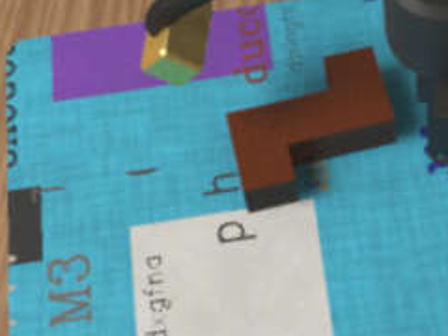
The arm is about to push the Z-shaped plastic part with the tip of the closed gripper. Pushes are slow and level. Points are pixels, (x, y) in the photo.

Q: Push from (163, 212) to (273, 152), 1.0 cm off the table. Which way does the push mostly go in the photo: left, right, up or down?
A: right

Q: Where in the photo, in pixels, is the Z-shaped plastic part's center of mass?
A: (311, 128)

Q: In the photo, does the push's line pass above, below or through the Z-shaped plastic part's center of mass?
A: Through it

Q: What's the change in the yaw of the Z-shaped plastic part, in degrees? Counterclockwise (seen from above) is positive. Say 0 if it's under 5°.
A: 0
